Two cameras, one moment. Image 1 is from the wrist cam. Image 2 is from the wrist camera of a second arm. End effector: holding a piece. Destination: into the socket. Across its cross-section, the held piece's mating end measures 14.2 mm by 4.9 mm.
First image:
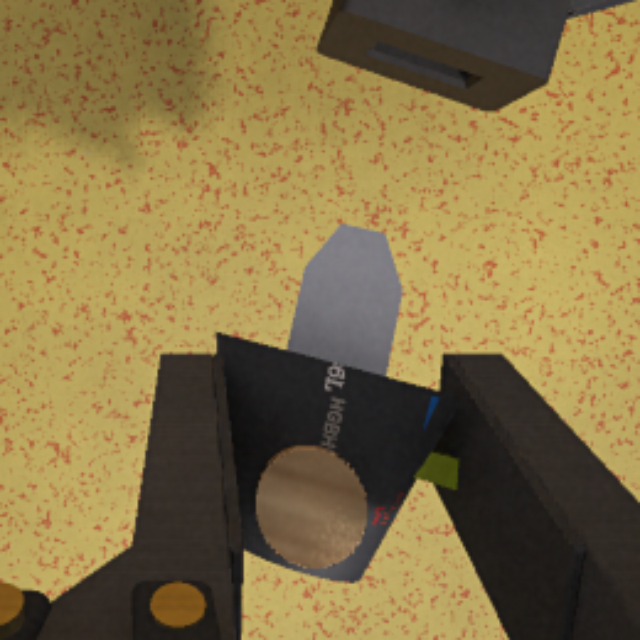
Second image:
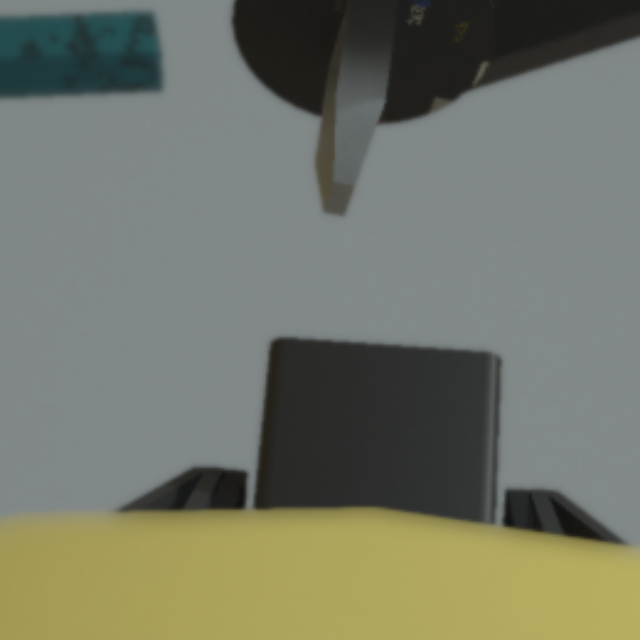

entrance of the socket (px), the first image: [421, 65]
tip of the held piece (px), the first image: [362, 229]
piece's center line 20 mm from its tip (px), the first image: [334, 362]
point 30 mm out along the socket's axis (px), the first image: [360, 257]
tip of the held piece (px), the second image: [339, 199]
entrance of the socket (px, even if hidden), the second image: [380, 425]
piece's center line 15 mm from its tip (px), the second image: [357, 74]
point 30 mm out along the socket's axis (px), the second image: [398, 167]
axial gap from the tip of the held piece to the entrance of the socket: 25.2 mm
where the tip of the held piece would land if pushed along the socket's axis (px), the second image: [320, 419]
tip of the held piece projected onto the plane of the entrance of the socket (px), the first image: [412, 76]

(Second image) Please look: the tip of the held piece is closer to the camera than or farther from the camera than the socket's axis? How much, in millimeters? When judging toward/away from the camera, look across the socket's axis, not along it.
0.2 mm closer

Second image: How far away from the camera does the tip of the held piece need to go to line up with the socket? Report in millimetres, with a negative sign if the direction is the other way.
+0.2

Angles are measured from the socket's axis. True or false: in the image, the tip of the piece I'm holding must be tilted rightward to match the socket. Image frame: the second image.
True

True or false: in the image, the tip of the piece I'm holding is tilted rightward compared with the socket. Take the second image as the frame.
False

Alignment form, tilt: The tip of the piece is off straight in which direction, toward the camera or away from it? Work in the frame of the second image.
The tip is off straight by 5° away from the camera.

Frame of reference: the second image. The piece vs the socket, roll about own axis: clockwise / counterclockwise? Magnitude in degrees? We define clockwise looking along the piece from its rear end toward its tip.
9 deg counterclockwise

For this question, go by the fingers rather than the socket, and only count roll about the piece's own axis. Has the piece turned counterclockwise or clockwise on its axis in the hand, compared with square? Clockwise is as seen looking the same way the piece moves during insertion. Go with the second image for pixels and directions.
counterclockwise

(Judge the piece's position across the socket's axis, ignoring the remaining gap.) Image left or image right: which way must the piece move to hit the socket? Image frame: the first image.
Image right

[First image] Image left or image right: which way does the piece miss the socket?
Image left
